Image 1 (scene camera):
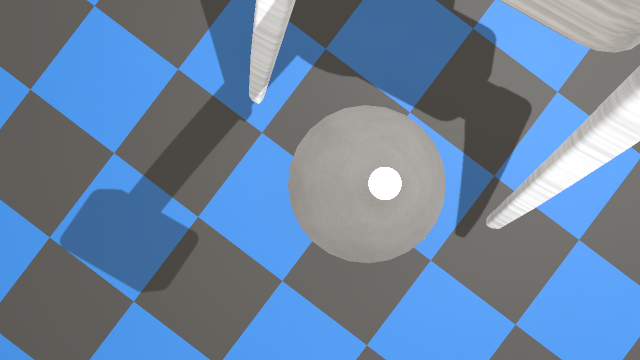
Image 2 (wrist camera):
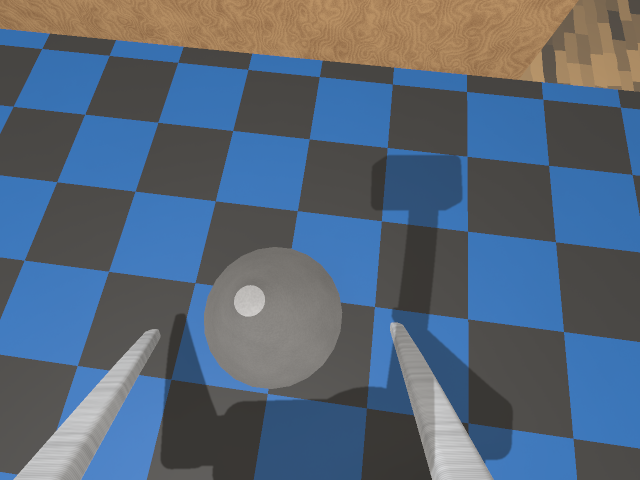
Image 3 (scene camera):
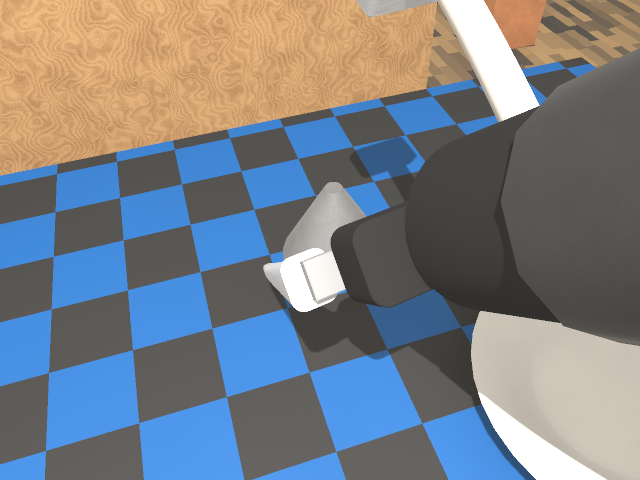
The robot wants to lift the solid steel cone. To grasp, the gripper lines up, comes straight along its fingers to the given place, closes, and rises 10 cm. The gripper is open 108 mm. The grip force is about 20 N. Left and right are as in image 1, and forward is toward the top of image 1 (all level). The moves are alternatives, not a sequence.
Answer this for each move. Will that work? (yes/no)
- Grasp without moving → no
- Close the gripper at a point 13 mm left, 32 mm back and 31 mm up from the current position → no
